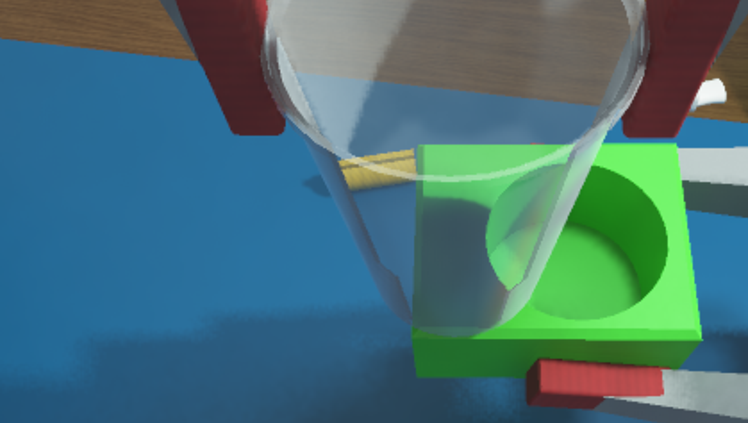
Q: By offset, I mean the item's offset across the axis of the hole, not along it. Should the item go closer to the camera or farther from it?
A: Farther
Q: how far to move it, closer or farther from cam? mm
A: farther, 13.5 mm
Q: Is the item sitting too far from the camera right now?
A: No
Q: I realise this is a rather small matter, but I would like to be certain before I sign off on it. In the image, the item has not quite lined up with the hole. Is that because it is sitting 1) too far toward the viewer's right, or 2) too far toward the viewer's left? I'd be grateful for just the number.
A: 2
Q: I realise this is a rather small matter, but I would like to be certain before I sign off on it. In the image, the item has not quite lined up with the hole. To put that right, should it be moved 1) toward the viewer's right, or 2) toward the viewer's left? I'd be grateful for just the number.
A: 1
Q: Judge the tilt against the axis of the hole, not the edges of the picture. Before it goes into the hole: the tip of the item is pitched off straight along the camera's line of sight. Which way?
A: Toward the lens
